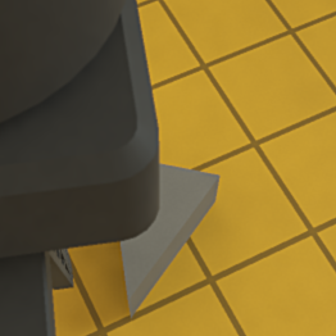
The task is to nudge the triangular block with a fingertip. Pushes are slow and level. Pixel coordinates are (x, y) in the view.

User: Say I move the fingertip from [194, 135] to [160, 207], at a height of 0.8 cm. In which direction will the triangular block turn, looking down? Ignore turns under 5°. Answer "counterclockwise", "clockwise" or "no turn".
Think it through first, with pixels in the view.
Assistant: In the view, it goes mostly down.
The center of mass is at [153, 219].
The push's line passes through the center of mass.
Pushing down, through the center of mass, slides it with almost no turn.
Answer: no turn
